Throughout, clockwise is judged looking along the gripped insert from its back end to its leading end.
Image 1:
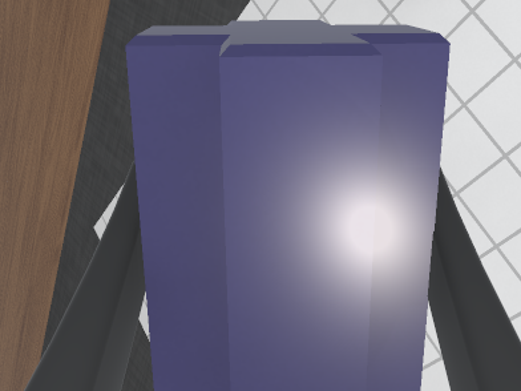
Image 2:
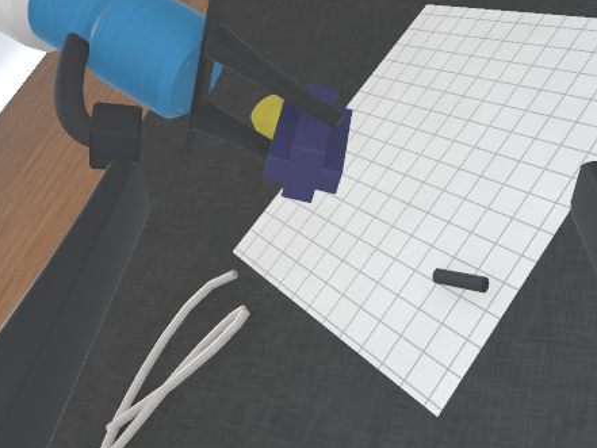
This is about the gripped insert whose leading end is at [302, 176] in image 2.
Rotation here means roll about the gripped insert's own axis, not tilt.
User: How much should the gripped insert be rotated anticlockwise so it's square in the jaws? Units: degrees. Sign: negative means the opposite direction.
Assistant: 5
